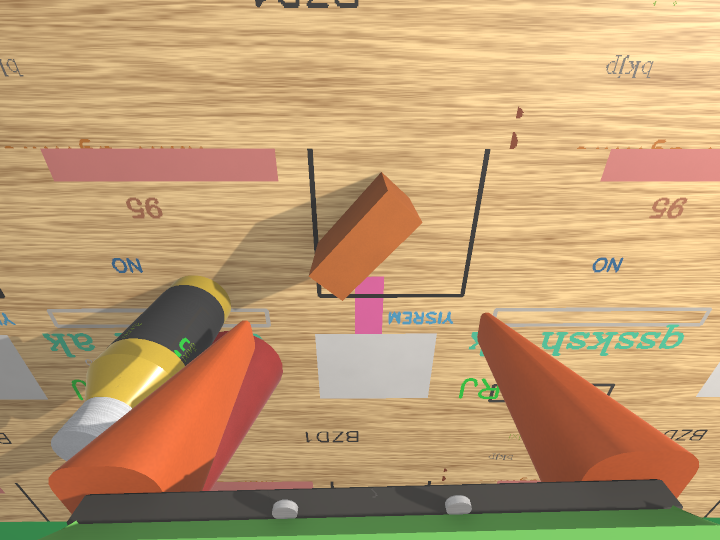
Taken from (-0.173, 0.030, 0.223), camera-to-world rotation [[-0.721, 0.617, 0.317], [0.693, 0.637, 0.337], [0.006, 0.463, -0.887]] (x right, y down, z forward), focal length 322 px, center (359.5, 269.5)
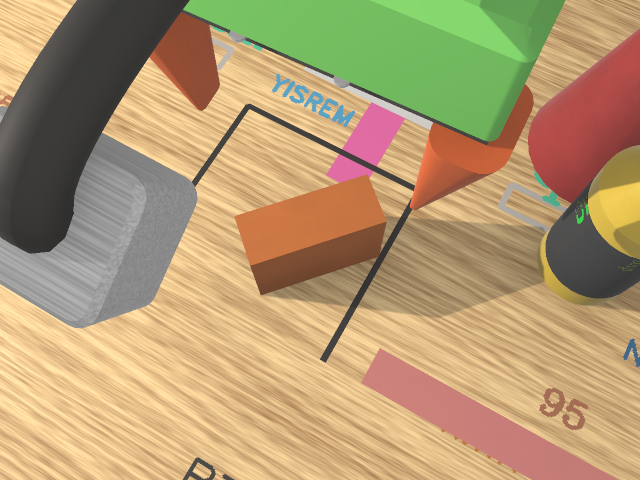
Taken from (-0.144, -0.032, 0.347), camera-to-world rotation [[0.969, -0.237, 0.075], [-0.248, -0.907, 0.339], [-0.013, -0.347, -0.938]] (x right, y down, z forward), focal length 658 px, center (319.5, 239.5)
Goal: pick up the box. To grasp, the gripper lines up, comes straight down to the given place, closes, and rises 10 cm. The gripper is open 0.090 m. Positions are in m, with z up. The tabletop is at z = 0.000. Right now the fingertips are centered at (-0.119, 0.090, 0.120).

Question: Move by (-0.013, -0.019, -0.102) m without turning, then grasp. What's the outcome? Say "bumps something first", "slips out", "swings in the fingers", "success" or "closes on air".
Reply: success
